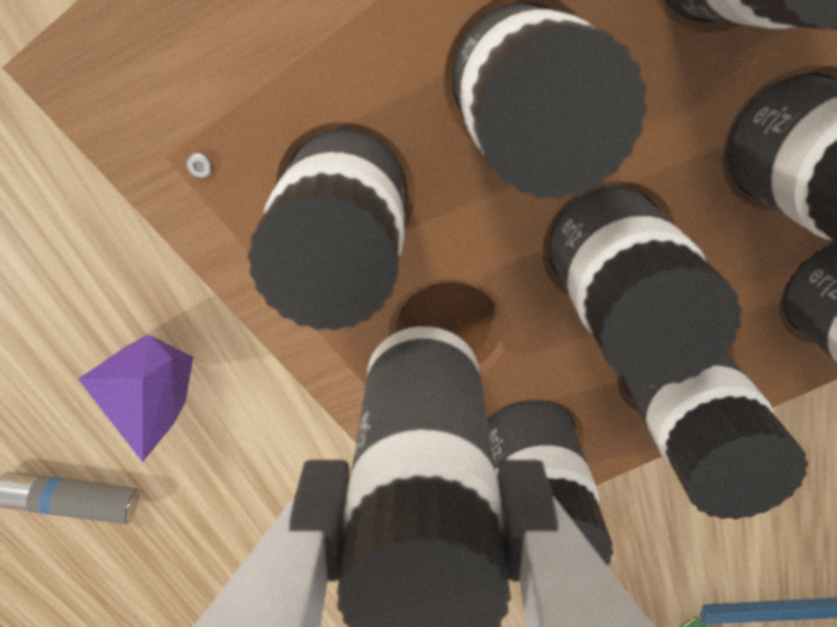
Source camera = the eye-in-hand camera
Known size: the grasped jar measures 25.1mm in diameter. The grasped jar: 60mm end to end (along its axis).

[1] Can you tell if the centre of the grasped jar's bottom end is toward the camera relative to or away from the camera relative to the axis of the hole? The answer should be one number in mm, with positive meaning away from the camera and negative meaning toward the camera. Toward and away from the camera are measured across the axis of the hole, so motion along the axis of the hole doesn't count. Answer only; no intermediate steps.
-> 2.3
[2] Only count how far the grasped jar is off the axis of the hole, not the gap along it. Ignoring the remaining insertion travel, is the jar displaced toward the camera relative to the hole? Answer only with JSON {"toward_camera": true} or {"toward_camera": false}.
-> {"toward_camera": false}
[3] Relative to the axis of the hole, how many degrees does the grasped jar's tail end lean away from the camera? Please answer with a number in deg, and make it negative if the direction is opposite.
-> -4
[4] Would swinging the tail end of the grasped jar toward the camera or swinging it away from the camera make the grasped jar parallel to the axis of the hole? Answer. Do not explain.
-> away
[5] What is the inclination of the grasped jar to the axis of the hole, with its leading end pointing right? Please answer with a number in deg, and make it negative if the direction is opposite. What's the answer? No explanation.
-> 1
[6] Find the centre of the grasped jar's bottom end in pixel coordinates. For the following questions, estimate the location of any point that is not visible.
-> [423, 371]
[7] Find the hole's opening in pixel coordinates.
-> [449, 333]
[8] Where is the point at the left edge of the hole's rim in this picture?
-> [395, 336]
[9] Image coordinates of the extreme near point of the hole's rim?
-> [446, 285]
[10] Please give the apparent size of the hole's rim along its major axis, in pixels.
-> 107 px
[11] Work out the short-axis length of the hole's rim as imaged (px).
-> 91 px
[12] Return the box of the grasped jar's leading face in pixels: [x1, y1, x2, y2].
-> [377, 331, 469, 409]
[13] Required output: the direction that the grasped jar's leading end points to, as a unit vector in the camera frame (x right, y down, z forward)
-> [0.00, -0.44, 0.90]
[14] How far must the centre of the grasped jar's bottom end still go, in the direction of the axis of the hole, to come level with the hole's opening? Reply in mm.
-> 12.2 mm
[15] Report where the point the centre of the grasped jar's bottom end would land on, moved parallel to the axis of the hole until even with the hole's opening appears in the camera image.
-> [422, 342]
